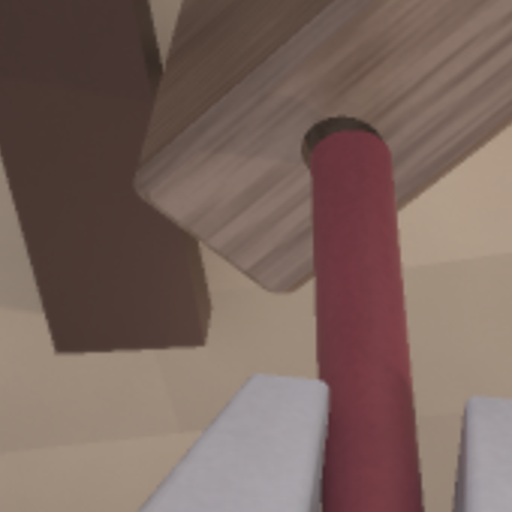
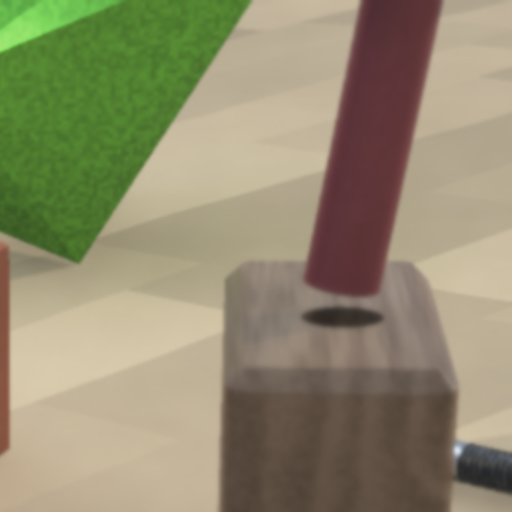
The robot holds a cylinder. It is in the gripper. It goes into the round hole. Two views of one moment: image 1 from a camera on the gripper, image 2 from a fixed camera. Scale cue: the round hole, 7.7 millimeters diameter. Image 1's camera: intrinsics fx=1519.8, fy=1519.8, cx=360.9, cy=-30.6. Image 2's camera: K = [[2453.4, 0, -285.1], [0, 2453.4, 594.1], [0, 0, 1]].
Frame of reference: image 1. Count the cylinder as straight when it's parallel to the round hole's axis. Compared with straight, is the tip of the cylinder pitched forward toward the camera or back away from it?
The tip is pitched forward toward the camera.
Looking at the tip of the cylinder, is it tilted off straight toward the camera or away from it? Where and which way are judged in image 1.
Toward
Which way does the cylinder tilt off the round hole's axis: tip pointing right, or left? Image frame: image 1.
left
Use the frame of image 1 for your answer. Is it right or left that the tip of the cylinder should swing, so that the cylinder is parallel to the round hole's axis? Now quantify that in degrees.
right, 5.3°
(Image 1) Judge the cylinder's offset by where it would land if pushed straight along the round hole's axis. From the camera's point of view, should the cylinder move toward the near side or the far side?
Toward the far side.
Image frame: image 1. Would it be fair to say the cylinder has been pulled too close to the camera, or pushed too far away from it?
pulled
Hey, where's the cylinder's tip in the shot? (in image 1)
x=351, y=159
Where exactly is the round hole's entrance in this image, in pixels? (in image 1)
x=342, y=150
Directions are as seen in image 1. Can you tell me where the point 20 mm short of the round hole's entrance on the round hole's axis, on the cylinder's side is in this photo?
x=331, y=301
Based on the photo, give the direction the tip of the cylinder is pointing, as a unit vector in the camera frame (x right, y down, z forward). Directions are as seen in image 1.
[-0.05, -0.61, 0.79]
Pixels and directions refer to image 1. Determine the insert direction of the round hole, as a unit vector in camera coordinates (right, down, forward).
[0.04, -0.50, 0.87]
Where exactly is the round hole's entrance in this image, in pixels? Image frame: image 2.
x=342, y=317
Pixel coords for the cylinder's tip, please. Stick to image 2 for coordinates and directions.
x=341, y=284
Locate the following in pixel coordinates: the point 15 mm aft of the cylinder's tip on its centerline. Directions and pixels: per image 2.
x=374, y=130
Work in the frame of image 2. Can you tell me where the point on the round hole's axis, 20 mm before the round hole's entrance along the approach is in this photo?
x=352, y=107
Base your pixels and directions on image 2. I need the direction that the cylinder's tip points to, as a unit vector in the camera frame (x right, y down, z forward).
[-0.09, 0.90, 0.42]
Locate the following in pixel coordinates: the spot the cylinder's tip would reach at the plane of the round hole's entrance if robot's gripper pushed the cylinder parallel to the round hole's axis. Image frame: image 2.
x=339, y=313
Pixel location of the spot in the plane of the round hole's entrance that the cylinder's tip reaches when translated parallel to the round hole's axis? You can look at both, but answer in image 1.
x=352, y=141
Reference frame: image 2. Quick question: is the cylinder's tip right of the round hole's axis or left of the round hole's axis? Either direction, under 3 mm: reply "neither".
neither
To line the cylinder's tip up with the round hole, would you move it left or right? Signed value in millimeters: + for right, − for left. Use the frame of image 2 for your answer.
0
